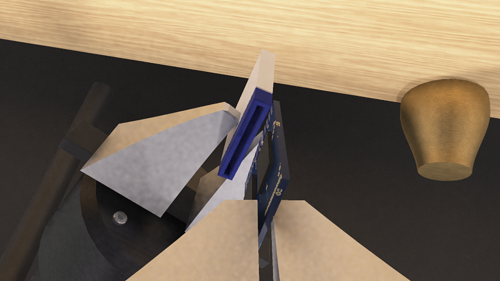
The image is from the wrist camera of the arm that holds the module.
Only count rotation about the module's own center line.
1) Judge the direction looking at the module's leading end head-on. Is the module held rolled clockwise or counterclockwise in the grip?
Counterclockwise

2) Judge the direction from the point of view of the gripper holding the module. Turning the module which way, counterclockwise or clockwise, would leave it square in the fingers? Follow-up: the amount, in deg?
Counterclockwise, 15 degrees
